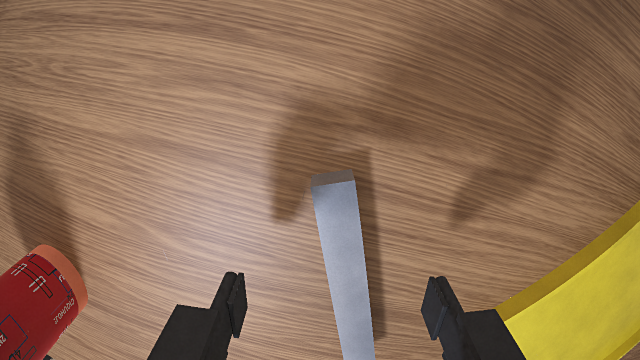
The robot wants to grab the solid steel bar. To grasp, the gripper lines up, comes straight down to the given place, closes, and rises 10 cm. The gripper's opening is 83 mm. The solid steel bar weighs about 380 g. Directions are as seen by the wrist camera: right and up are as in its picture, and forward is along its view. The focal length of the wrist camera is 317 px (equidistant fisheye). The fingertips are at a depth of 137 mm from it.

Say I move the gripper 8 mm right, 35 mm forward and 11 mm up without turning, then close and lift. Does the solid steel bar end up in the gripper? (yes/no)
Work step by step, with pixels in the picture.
Open fingertips: (274, 252) and (420, 254)
Their height above the table: 7 mm
Way in: clear.
The fingers overlap it by 11 mm from their tips.
Width at the pads: 24 mm
Once gripped, the pads press on it head-on.
Weight: about 380 g
Center of mass: (348, 283), 19 mm horizontally from the middle of where it's gripped
The pads can hold that.
Answer: yes
